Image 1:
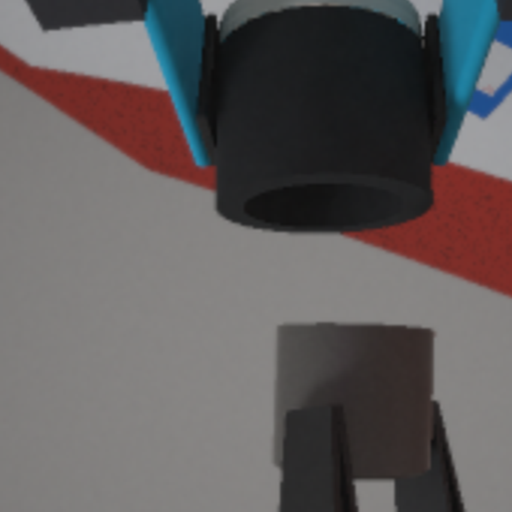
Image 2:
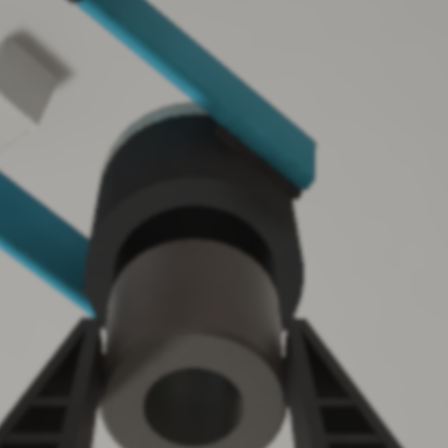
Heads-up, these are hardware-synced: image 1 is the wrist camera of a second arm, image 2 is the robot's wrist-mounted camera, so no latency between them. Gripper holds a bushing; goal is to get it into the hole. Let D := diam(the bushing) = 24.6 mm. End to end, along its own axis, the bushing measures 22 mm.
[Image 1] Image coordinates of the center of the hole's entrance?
x=324, y=208
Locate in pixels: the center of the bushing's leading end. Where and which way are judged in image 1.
x=355, y=328
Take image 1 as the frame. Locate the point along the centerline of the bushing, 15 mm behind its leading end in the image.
x=352, y=425
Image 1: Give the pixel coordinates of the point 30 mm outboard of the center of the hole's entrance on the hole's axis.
x=328, y=390
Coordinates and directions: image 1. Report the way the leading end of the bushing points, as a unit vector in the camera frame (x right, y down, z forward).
[0.03, -1.00, 0.03]
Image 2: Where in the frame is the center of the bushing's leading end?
x=193, y=313
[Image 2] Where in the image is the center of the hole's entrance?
x=194, y=279
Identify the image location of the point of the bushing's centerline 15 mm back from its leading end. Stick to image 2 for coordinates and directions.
x=193, y=376
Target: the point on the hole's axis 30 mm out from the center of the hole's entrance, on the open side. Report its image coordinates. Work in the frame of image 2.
x=194, y=382
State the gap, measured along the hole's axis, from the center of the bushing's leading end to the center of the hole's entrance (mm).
20.5
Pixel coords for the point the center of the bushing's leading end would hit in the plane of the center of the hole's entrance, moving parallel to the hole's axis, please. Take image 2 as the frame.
x=194, y=248
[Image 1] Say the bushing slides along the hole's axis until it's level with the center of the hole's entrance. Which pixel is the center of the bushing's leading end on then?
x=351, y=201
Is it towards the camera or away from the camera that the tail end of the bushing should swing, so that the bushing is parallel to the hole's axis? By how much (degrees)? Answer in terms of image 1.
2° towards
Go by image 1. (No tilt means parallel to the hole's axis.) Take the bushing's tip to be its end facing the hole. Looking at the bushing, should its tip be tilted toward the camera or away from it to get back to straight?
away
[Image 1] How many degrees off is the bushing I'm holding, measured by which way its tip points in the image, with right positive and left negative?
3°
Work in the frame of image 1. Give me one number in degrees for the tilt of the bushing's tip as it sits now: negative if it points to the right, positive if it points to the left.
-3°
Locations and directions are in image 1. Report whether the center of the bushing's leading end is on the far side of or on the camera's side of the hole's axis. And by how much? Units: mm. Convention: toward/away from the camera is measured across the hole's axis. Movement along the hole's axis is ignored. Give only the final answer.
3.5 mm to the camera's side
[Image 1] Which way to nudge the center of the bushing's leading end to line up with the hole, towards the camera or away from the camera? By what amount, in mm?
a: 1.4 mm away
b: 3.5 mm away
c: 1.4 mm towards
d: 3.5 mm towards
b
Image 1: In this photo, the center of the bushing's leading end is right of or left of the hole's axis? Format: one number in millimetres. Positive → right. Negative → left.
4.5
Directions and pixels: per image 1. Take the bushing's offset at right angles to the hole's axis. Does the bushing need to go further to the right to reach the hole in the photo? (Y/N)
N
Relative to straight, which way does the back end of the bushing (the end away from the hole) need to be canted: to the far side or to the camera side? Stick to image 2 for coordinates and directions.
Camera side
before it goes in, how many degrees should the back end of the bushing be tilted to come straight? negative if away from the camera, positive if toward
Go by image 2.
+4°
